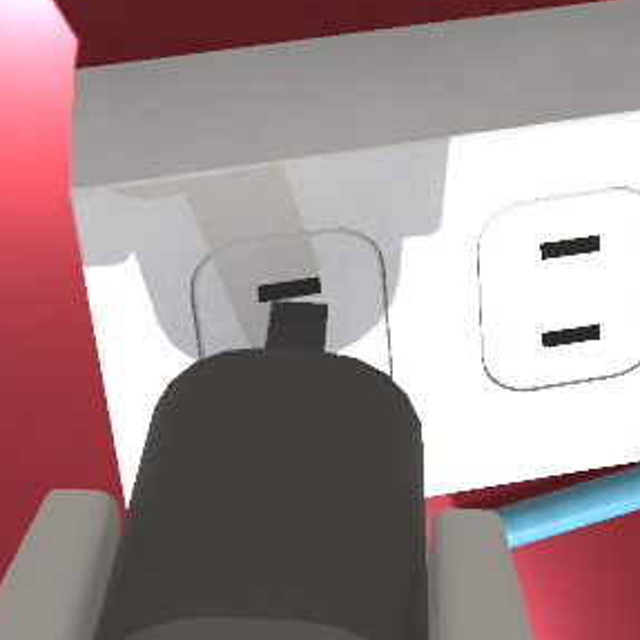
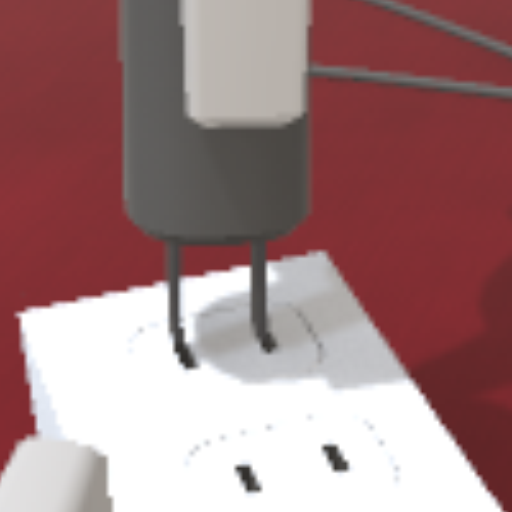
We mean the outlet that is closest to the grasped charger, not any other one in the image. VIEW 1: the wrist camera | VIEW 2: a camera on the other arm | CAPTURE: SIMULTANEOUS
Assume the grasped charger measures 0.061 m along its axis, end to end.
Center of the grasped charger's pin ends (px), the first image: (297, 355)
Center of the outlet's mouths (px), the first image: (294, 335)
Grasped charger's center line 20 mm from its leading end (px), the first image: (286, 459)
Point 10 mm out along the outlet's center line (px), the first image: (304, 389)
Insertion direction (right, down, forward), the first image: [-0.17, -0.43, 0.89]
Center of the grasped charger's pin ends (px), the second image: (217, 336)
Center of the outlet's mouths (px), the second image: (226, 348)
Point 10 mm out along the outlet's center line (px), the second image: (220, 292)
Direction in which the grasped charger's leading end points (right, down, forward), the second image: [-0.03, 0.99, 0.16]
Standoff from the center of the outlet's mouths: 2 mm
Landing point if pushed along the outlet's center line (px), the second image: (219, 349)
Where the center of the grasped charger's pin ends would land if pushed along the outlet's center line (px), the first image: (295, 342)
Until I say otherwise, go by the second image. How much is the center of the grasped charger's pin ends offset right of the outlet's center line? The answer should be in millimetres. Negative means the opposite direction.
-1
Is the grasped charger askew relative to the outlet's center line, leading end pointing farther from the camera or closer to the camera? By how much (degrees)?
11 degrees closer
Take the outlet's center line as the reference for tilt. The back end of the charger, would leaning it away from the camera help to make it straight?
No
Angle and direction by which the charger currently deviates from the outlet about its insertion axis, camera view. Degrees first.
8° clockwise
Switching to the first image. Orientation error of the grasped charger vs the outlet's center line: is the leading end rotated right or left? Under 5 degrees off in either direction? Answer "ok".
Right
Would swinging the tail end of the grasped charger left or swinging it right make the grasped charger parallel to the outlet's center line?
Right
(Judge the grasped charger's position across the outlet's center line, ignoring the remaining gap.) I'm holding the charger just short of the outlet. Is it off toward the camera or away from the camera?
It's off away from the camera.
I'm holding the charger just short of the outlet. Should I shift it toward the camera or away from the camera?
I should shift it toward the camera.
